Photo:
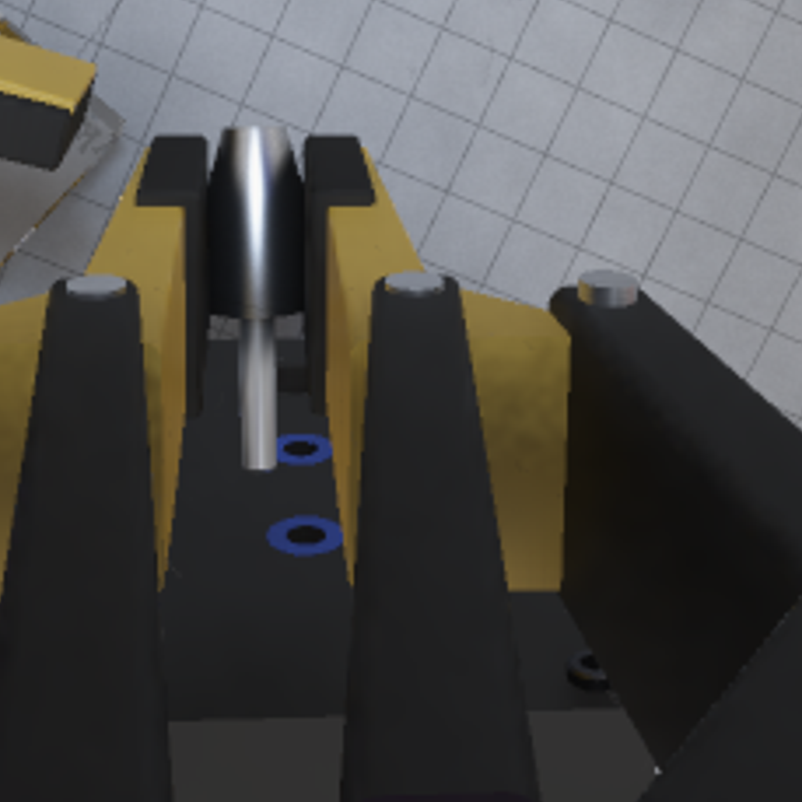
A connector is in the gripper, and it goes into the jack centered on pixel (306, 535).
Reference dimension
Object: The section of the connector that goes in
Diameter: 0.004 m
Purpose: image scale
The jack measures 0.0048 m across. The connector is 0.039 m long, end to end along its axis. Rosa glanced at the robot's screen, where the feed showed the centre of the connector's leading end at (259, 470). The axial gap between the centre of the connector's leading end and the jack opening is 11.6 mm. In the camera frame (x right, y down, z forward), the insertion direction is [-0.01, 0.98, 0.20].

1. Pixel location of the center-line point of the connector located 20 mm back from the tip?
(256, 292)
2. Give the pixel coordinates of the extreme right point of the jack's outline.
(326, 535)
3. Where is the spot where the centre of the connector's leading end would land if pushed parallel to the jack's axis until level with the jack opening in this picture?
(259, 564)
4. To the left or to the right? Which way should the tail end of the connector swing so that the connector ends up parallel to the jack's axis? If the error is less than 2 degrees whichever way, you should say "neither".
neither
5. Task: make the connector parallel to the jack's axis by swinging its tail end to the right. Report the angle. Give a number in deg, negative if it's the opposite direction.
+0.9
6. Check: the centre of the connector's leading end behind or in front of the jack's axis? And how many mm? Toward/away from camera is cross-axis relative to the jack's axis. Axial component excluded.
7 mm in front
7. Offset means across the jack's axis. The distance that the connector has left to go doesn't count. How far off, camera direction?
7 mm too close to the camera.
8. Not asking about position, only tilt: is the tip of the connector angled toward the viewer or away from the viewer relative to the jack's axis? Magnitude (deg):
11.1 degrees toward
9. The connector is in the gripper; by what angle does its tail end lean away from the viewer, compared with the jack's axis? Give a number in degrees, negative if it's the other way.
+11.1
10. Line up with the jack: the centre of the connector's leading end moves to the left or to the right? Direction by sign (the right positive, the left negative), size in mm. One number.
+5
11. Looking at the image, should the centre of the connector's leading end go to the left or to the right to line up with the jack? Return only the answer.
Right
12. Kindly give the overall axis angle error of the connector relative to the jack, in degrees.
11.1
